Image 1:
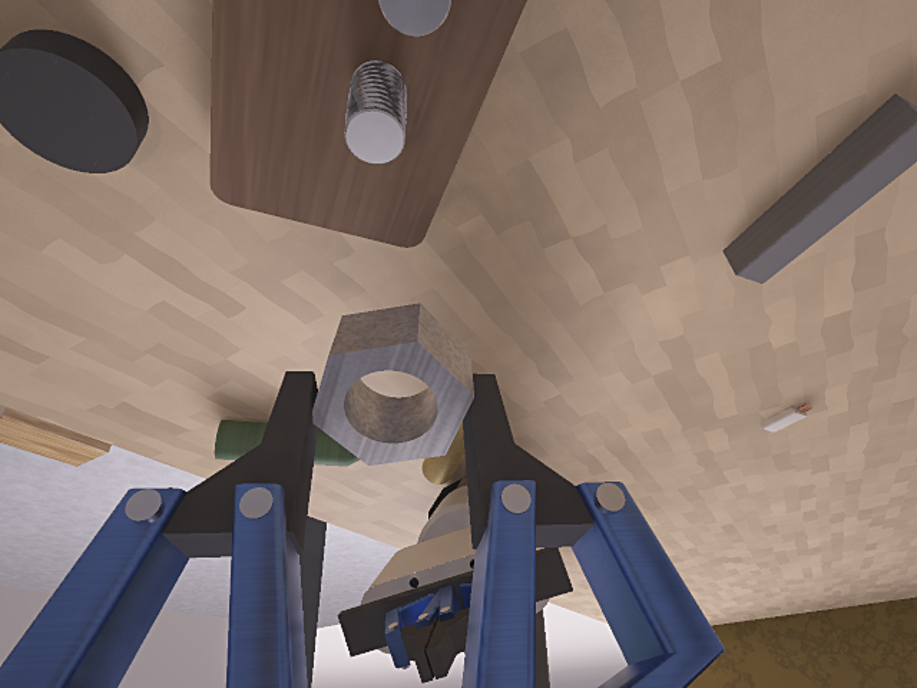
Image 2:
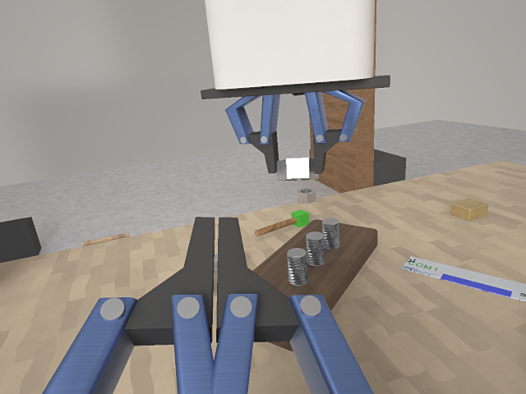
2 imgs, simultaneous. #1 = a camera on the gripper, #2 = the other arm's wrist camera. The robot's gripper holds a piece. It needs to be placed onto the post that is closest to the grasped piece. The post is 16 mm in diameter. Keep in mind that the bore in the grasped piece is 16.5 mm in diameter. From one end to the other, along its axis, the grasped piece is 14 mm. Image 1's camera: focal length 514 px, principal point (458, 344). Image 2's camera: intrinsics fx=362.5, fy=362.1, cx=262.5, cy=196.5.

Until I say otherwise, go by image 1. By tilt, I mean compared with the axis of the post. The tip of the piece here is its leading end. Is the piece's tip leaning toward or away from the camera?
It's leaning away from the camera.

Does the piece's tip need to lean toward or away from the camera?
It needs to lean toward the camera.

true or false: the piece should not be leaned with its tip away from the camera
true

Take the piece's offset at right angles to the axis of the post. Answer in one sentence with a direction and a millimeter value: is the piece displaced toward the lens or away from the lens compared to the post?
It is displaced 9.5 mm away from the lens.

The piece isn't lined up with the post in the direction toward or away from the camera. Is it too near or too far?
Too far

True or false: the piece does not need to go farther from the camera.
True

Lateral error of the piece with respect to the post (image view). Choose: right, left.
Right

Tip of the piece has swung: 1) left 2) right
2
